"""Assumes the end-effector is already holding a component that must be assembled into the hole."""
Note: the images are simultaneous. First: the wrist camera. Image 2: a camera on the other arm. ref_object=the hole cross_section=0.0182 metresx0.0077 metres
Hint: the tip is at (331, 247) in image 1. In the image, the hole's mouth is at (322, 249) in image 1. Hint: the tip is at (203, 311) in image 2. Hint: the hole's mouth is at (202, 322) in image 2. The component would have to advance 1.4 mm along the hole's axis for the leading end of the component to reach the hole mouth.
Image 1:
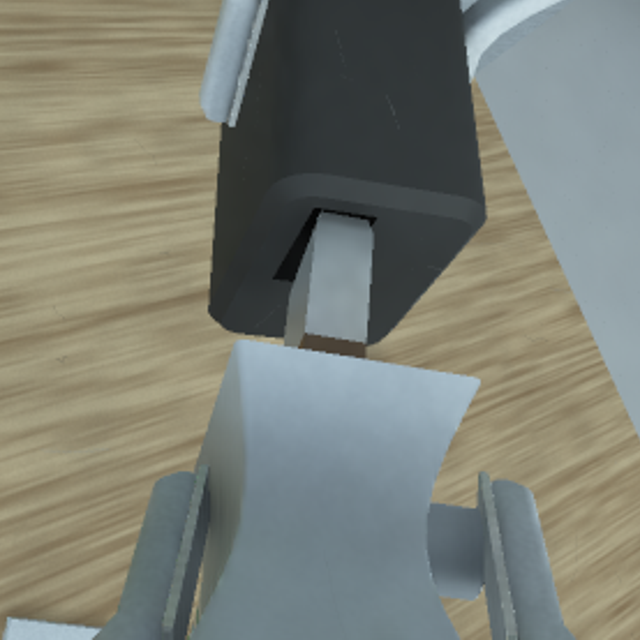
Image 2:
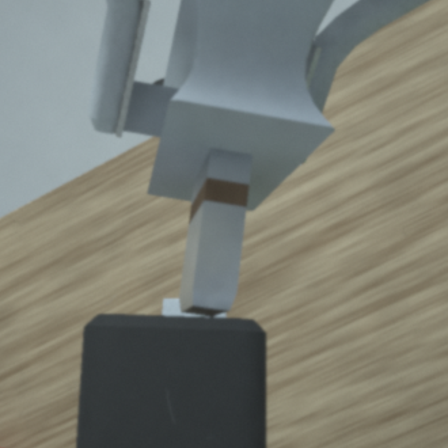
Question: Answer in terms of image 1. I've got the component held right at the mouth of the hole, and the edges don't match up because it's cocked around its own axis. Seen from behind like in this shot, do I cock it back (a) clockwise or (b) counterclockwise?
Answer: a

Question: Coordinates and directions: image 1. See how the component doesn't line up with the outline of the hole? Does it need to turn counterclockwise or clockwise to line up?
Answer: clockwise

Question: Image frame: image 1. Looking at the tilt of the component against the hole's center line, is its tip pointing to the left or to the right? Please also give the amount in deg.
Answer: right, 5°

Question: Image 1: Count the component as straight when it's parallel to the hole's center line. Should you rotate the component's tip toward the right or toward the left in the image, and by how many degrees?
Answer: Toward the left, 5°

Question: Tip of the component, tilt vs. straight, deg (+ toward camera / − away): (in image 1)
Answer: -2°

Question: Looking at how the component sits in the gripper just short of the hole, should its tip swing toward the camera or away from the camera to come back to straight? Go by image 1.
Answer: Its tip should swing 2° toward the camera.

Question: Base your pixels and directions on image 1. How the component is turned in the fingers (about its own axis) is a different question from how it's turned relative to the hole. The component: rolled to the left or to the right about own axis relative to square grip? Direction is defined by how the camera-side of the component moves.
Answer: right

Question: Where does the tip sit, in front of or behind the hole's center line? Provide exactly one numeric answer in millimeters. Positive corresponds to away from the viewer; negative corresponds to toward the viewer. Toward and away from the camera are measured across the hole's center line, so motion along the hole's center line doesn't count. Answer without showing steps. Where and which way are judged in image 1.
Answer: -3.1

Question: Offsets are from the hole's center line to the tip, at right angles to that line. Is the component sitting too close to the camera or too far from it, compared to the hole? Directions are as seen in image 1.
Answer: Too close

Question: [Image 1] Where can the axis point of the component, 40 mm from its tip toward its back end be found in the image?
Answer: (294, 625)

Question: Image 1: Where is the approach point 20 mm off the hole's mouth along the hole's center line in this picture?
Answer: (323, 413)

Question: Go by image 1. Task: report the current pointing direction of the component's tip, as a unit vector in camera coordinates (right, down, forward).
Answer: [0.07, -0.76, 0.64]

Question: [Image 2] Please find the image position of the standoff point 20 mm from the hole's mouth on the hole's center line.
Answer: (205, 202)

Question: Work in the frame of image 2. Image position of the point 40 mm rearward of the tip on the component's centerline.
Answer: (232, 77)

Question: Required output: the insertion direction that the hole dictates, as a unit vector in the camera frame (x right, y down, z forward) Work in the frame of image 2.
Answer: [-0.03, 0.98, -0.20]

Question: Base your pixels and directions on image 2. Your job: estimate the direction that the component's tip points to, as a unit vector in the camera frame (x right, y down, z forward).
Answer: [-0.13, 0.97, -0.20]

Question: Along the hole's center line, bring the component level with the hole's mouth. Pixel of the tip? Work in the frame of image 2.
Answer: (203, 320)

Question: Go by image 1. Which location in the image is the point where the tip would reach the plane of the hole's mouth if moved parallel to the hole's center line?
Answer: (331, 236)

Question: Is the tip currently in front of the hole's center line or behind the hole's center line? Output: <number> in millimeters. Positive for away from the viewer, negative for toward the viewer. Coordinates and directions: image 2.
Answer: -3.3

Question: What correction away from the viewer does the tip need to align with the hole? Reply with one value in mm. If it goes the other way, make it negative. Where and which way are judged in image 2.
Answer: 3.3
